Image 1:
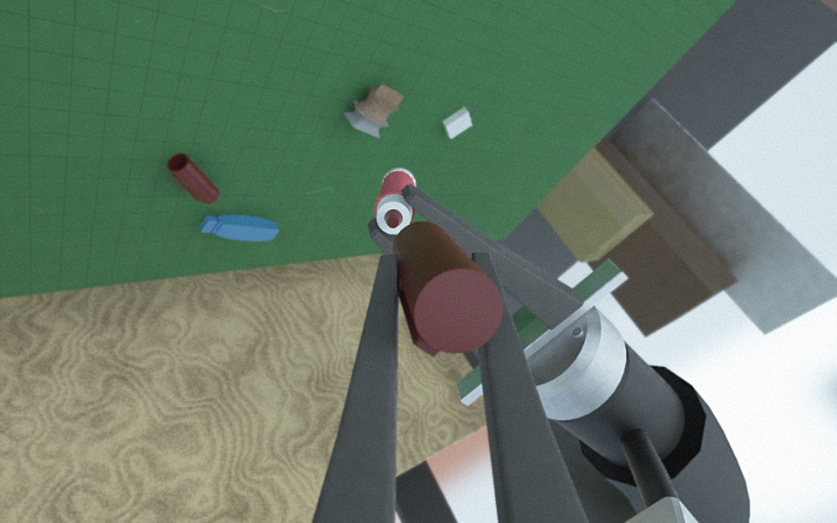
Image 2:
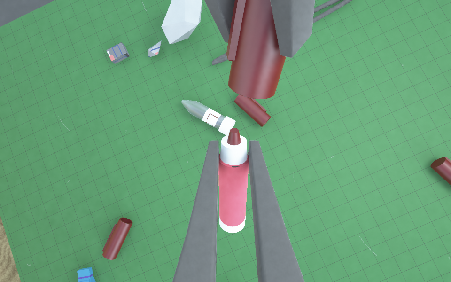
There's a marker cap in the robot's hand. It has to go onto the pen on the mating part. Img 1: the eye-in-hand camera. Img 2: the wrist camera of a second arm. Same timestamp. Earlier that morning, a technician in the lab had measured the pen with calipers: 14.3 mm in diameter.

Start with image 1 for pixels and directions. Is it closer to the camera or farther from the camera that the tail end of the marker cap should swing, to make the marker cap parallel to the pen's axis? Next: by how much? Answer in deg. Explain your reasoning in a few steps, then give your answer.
Leading end at [421, 250]
50 mm back along its center line: [456, 307]
If it were straight, that would be at [424, 326]
The difference has a component of 20.1 px closer to the camera
At about 4.08 px/mm, that's 20.1 / 4.08 = 4.9 mm
Its tail end leans asin(4.9 / 50) = 6° that way, so its leading end points farther from the camera
Answer: farther, 6°

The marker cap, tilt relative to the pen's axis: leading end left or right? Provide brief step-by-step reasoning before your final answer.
Leading end at [421, 250]
50 mm back along its center line: [456, 307]
If it were straight, that would be at [424, 326]
The difference has a component of 29.9 px right
At about 4.56 px/mm, that's 29.9 / 4.56 = 6.6 mm
Its tail end leans asin(6.6 / 50) = 8° that way, so its leading end points left
Answer: left

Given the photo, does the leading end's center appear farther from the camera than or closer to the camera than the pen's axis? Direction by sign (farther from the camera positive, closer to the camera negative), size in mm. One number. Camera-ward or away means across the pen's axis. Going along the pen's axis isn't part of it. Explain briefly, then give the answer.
Image 1: leading end at [421, 250], pen at [392, 222]
Image 2: leading end at [251, 87], pen at [234, 130]
Let g be the gap along the axis, d the offset away from image 1's camera, and s the offset to the right in image 1
s ≈ 10.5 mm
In image 1 it looks 7.2 mm out along the axis: 0.28 g + 0.95 d - 0.1 s = 7.2
In image 2 it looks 17.1 mm out along the axis: 0.85 g - 0.37 d - 0.39 s = 17.1
Solving: g = 25.5 mm, d = 1.2 mm
Answer: +1.2
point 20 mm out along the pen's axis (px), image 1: [389, 240]
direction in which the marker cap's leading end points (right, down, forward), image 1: [-0.14, -0.27, 0.95]
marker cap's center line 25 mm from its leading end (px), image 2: [267, 21]
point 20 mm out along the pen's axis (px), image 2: [235, 91]
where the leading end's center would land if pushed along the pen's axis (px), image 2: [248, 140]
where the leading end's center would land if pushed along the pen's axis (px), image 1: [420, 227]

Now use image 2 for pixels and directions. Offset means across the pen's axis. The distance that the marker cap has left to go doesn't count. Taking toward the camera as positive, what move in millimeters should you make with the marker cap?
-8.1 mm

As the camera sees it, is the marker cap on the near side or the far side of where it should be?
the near side

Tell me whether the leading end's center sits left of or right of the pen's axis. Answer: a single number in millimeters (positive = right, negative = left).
+6.7

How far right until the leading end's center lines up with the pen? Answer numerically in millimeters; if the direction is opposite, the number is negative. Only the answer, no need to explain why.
-6.7
